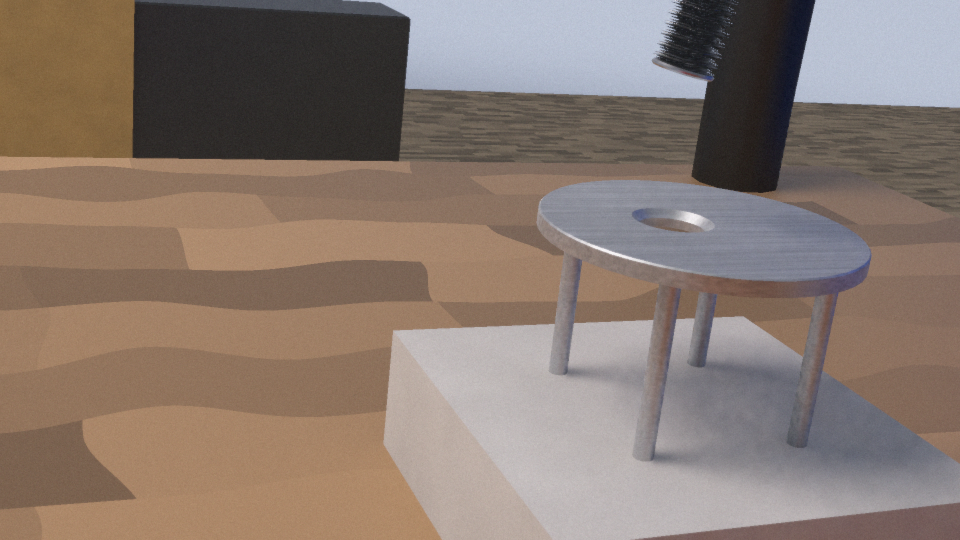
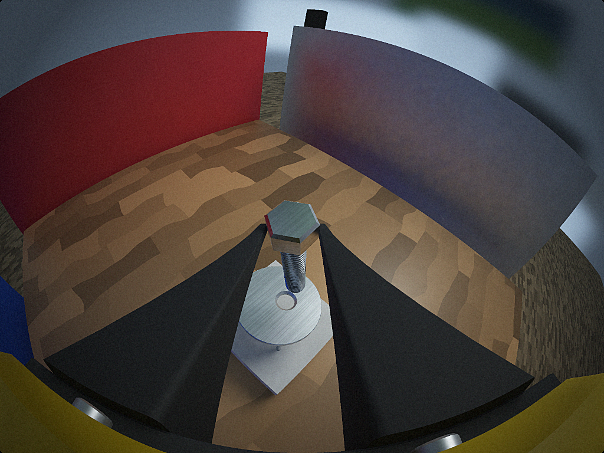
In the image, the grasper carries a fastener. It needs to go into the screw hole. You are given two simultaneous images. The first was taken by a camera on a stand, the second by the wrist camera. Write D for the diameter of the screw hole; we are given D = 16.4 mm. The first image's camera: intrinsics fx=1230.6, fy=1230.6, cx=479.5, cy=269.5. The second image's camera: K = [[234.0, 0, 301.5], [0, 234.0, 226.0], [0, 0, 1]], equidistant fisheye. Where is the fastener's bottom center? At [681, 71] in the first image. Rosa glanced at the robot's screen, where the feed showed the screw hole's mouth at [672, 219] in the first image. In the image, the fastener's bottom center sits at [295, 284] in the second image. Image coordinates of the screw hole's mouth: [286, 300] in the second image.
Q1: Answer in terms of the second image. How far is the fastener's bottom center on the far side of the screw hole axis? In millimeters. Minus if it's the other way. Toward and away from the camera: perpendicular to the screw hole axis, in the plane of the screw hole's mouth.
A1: -1
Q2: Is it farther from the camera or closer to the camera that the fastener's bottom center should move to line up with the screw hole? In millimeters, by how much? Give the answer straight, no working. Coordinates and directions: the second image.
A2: Farther, 1 mm
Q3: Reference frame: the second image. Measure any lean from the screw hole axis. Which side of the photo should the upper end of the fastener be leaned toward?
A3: The right.
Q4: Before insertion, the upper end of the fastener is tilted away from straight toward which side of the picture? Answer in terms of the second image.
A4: Left
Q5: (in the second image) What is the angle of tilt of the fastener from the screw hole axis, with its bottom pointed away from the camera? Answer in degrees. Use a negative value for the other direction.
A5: 8.1
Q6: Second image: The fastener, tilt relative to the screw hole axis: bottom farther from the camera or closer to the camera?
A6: Farther
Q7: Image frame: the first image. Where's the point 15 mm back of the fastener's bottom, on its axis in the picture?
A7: [702, 10]
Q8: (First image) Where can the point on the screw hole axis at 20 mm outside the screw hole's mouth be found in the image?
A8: [685, 140]
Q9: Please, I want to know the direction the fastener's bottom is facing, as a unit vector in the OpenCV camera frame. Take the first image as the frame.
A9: [-0.28, 0.92, 0.28]
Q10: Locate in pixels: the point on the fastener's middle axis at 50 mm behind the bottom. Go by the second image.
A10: [293, 252]
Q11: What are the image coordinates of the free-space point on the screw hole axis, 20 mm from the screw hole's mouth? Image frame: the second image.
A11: [288, 290]
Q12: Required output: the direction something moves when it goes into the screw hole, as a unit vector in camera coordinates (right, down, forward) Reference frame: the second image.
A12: [-0.15, 0.68, 0.72]
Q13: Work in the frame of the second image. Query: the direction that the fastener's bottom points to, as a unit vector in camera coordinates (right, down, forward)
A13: [0.00, 0.60, 0.80]
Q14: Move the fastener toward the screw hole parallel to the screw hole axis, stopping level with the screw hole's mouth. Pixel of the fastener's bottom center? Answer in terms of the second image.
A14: [290, 302]
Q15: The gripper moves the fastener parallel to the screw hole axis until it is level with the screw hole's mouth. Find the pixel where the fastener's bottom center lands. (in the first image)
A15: [659, 214]
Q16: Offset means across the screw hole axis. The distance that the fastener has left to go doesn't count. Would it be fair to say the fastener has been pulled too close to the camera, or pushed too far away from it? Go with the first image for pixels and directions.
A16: pushed
